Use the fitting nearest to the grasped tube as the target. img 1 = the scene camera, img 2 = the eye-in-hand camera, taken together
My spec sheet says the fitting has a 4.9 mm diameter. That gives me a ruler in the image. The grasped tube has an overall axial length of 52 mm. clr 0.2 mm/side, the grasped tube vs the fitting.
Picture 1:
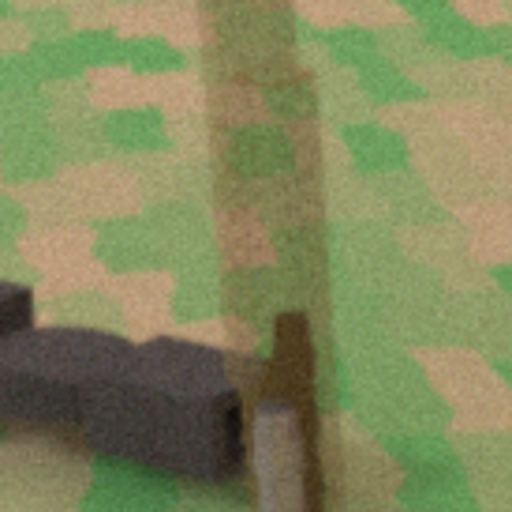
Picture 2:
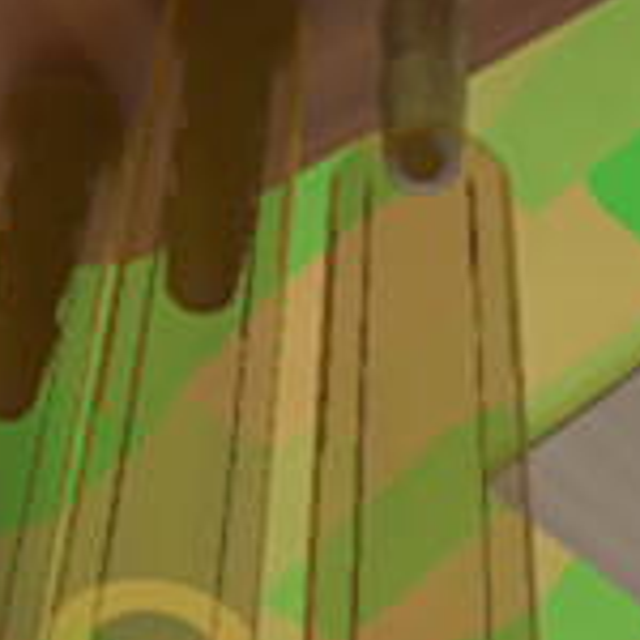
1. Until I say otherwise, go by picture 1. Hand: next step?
It's lined up and straight, so push it straight on.
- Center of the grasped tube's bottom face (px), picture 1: (273, 378)
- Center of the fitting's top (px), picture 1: (274, 408)
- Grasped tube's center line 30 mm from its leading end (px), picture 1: (250, 72)
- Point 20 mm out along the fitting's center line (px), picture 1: (259, 207)
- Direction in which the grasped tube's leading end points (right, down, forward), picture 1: [0.09, 0.96, 0.26]
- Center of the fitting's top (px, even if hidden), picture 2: (422, 163)
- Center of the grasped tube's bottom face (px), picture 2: (420, 197)
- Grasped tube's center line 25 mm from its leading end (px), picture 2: (420, 567)
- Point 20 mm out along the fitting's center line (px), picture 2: (422, 431)
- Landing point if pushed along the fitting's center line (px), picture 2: (420, 161)
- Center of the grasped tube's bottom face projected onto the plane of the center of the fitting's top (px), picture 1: (276, 408)
